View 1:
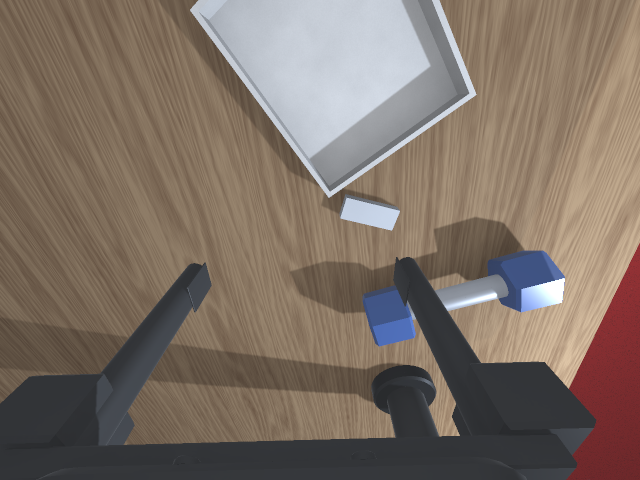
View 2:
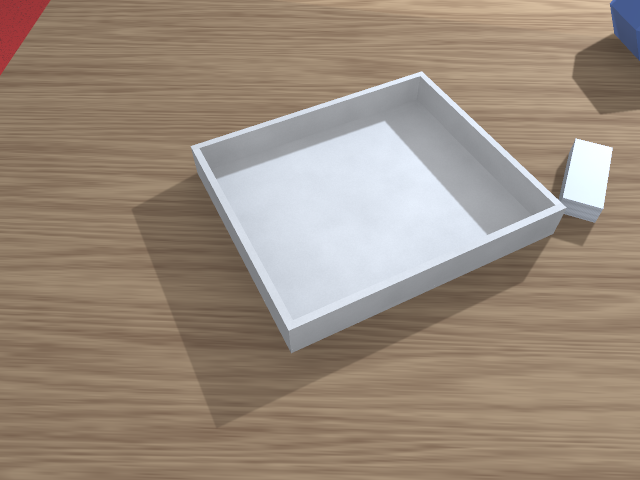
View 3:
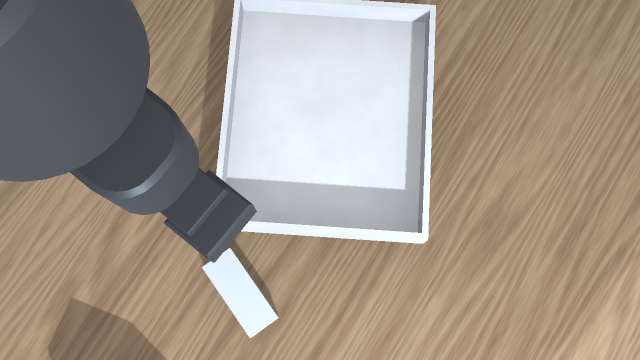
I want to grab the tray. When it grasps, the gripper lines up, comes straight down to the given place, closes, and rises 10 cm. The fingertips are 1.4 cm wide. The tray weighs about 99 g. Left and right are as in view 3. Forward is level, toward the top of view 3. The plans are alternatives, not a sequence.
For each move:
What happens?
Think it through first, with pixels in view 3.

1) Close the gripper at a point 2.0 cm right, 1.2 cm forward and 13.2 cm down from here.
Open fingertips: [170, 151] and [277, 237]
Their height above the table: 0.6 cm
Way in: a finger hits the tray at [283, 226].
Answer: A finger hits the tray on the way in.

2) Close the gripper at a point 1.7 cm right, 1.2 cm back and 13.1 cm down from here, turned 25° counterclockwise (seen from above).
Open fingertips: [150, 213] and [287, 246]
Their height above the table: 0.6 cm
Way in: clear.
The fingers overlap it by 1.5 cm from their tips.
They meet a corner or a slope.
That's too steep for friction to hold.
Answer: It slips out as the fingers close.
